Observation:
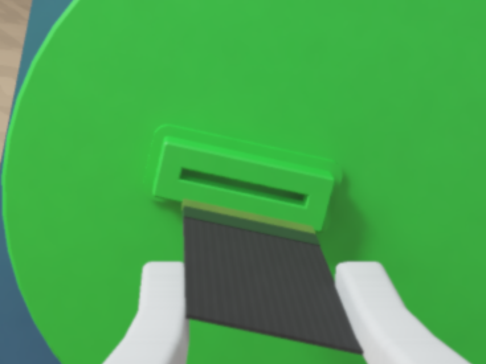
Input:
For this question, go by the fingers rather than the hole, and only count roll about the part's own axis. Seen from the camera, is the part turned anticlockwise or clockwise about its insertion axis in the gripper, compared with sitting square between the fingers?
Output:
Clockwise
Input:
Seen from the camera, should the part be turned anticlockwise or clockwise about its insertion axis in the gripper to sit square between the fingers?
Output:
Anticlockwise
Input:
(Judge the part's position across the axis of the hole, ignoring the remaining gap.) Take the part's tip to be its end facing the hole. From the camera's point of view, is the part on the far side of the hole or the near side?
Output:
The far side
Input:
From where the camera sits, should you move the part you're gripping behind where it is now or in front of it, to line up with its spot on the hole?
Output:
In front
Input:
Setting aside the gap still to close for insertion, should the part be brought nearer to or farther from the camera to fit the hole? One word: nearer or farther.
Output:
nearer
